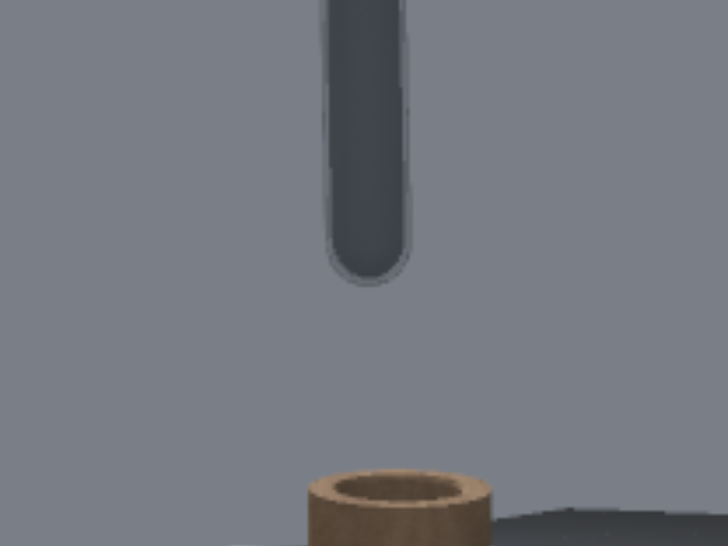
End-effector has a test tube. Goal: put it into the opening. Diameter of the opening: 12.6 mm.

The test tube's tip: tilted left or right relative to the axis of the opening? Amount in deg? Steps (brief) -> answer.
Tip at (369, 285)
20 mm back along its center line: (364, 86)
If it were straight, that would be at (369, 83)
The difference has a component of 4.8 px left
At about 10.04 px/mm, that's 4.8 / 10.04 = 0.5 mm
Its back end leans asin(0.5 / 20) = 1° that way, so its tip points right
Final answer: Right, 1°
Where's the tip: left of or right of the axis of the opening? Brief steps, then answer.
Tip at (369, 285), opening at (400, 487)
Gap along the axis ≈ 20.3 mm
Pushed straight in, it lands at (369, 487)
Its miss has a component of 31.2 px left
Scale that way ≈ 9.95 px/mm
Offset = 31.2 / 9.95 = 3.1 mm
Final answer: Left
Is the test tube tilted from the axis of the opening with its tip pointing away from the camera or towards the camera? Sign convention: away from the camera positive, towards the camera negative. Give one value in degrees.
-6
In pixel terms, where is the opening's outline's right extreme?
(462, 487)
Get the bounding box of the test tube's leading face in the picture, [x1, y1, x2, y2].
[349, 285, 388, 286]
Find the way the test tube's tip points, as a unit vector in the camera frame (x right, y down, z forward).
[0.02, 1.00, -0.05]
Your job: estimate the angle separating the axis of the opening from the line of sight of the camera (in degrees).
78°
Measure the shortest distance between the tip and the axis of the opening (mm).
3.1 mm
